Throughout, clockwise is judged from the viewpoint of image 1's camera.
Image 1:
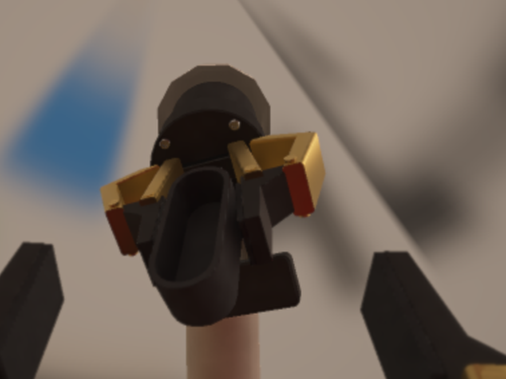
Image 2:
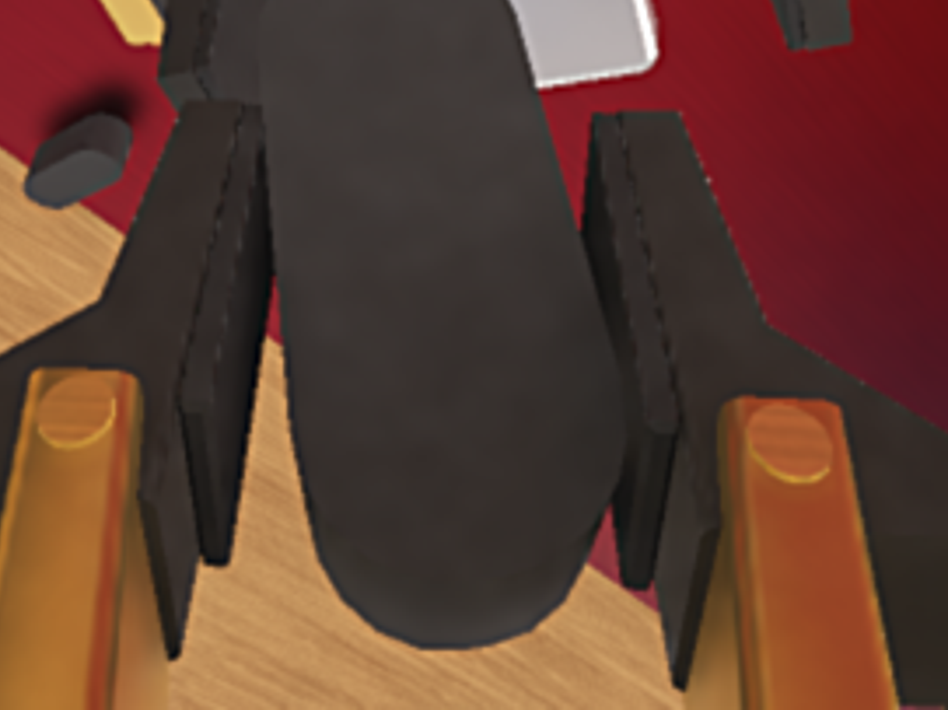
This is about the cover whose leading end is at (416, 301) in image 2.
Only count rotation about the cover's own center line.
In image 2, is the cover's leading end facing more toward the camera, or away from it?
Away

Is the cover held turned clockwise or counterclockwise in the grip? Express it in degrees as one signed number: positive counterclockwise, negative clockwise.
-10

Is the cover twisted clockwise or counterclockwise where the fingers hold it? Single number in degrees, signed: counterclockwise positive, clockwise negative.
-10

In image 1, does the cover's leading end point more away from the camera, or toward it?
Toward
